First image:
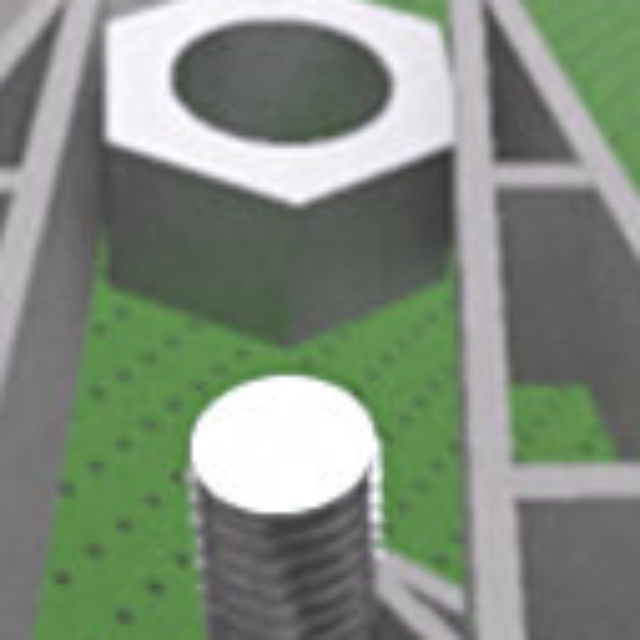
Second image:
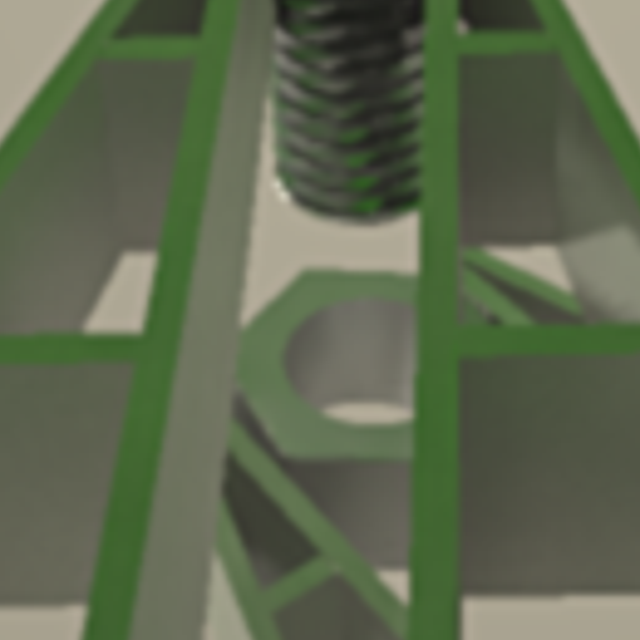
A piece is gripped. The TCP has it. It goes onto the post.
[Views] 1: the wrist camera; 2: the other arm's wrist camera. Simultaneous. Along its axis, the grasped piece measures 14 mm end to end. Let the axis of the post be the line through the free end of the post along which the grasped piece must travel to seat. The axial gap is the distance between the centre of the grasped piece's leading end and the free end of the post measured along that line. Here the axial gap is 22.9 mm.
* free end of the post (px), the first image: (283, 442)
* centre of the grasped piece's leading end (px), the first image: (272, 224)
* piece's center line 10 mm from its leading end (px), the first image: (279, 118)
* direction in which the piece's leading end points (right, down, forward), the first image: [-0.10, 0.86, 0.50]
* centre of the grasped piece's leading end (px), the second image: (372, 358)
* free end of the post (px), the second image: (364, 171)
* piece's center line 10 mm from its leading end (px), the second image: (368, 437)
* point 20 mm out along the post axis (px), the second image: (372, 337)
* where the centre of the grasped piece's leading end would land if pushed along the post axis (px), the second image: (363, 170)
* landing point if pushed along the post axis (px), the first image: (283, 440)

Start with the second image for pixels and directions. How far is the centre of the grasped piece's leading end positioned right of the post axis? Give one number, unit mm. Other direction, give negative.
-0.1

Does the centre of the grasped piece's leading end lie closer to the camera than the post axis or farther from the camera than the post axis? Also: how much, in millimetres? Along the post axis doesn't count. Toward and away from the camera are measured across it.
farther, 0.2 mm
